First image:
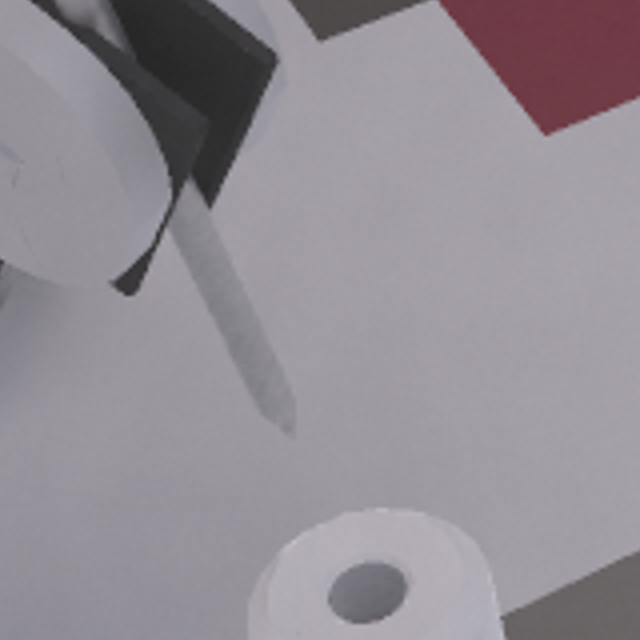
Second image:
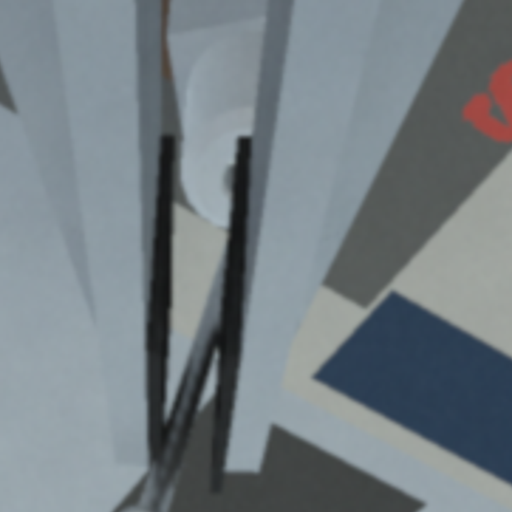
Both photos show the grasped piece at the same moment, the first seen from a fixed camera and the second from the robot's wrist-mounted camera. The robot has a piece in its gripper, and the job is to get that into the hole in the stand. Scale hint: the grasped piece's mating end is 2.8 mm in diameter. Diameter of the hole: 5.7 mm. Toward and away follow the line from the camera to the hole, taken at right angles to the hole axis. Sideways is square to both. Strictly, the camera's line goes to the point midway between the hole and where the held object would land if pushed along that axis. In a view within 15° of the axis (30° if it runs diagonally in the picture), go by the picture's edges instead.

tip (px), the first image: x=293, y=435
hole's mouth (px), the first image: x=366, y=588
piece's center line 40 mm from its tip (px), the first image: x=107, y=53
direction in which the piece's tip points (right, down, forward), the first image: [0.10, 0.66, 0.75]
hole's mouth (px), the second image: x=246, y=180
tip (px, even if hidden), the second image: x=242, y=226
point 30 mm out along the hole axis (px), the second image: x=243, y=314
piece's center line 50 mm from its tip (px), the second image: x=155, y=501
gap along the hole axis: 15.5 mm
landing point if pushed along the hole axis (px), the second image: x=243, y=161
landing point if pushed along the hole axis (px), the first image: x=332, y=579
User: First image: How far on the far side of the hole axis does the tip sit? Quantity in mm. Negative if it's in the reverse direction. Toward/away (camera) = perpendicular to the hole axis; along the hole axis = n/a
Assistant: 1.7
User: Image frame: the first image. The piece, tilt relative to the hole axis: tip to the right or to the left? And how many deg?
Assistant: right, 6 deg
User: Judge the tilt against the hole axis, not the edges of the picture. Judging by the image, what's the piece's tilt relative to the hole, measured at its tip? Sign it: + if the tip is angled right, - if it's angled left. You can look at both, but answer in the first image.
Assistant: 6°
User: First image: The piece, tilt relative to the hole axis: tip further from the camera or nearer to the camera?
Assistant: further
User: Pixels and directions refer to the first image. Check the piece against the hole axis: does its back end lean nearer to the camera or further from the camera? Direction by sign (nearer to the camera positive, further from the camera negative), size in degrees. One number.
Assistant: 6
